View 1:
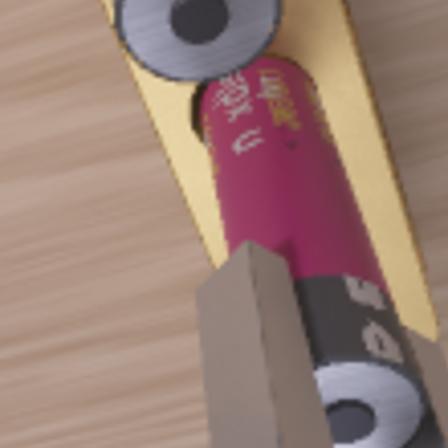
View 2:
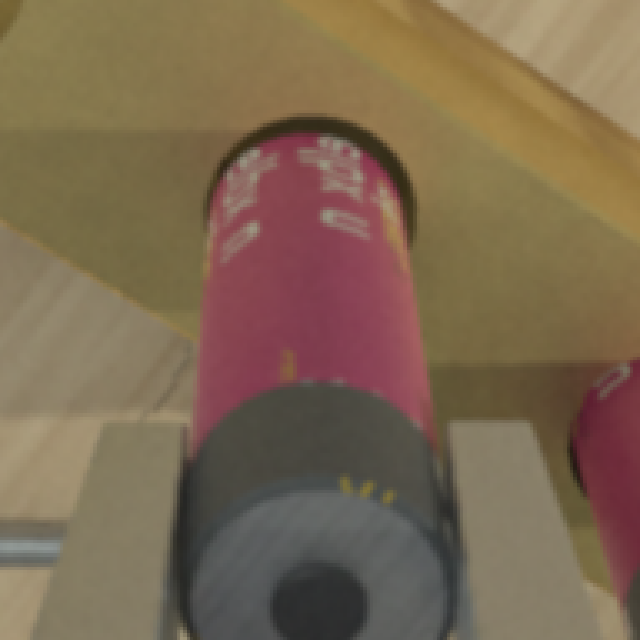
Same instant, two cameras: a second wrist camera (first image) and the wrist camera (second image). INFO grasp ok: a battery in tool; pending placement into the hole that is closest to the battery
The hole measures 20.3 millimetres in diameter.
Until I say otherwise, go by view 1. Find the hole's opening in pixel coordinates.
(253, 108)

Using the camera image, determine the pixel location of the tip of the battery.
(259, 107)

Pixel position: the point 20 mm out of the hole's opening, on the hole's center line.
(273, 183)

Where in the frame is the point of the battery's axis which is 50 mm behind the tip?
(319, 325)

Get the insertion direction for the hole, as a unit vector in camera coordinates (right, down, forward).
[0.03, -0.55, 0.83]

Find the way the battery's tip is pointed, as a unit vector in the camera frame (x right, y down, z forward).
[0.04, -0.54, 0.84]

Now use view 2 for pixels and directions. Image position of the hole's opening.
(310, 216)

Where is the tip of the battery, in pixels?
(305, 224)

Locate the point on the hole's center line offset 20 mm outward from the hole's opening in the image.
(312, 301)

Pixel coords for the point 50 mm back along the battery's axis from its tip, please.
(314, 486)

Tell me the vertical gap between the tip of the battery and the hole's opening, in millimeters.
0.2 mm

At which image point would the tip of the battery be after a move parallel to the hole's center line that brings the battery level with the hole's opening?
(305, 223)

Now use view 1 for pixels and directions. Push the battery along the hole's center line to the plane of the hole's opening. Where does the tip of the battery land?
(258, 106)

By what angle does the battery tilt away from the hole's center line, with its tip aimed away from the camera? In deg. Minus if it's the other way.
+1

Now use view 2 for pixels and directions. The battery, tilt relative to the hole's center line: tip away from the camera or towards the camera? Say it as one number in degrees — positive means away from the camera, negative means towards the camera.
0

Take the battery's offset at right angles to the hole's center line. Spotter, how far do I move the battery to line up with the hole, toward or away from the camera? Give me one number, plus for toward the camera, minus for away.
+0.7 mm
